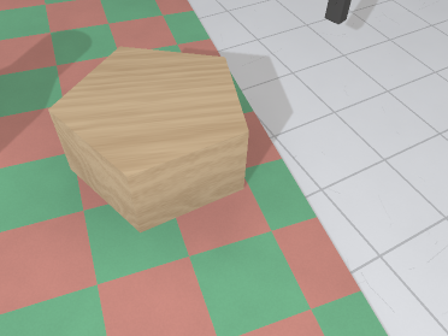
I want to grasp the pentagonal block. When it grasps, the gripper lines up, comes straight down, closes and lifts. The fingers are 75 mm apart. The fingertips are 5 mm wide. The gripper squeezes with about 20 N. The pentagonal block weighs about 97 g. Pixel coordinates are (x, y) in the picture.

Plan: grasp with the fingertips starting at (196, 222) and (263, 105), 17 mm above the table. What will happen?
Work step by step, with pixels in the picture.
Way in: clear.
The fingers overlap it by 20 mm from their tips.
They meet a corner or a slope.
That's too steep for friction to hold.
Answer: It slips out as the fingers close.
